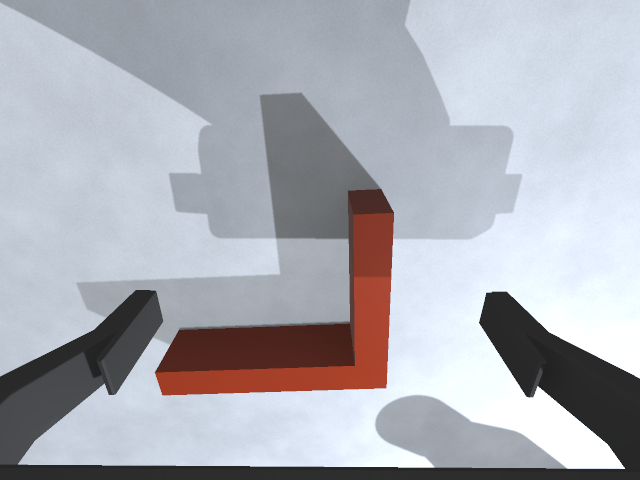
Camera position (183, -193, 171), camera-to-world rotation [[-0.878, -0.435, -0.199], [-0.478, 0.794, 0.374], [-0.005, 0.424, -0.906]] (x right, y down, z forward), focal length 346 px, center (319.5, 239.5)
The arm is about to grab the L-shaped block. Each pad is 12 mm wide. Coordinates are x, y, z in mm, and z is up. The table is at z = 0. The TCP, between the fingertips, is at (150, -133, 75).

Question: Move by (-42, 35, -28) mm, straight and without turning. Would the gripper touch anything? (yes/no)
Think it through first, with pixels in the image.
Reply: Path of the gripper's tip: (320, 306) to (364, 360)
Height above the table: 75 mm to 47 mm
Nothing is in the way.
Answer: no
